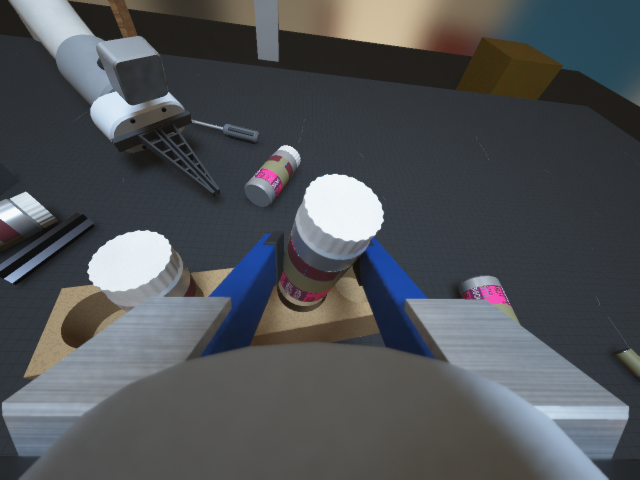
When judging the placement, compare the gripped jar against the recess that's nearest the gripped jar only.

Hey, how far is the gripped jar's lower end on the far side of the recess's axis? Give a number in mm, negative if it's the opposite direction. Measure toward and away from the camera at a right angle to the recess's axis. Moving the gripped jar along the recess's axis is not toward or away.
+0.3
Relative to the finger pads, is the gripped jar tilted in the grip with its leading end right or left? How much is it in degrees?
left, 14°
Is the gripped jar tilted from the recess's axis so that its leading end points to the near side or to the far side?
far side
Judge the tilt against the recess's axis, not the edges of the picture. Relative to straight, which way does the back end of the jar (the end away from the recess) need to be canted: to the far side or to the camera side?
Far side
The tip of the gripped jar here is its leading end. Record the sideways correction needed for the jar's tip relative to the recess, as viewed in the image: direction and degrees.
Right, 9°
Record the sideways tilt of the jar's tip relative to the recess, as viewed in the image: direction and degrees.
Left, 9°
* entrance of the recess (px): (302, 287)
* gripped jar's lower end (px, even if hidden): (303, 281)
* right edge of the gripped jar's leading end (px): (325, 285)
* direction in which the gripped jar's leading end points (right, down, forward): [-0.25, 0.50, 0.83]
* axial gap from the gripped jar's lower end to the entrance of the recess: 8.9 mm
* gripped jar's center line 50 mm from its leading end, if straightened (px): (309, 237)
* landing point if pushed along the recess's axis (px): (302, 287)
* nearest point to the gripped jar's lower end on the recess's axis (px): (303, 281)
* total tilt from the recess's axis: 10°
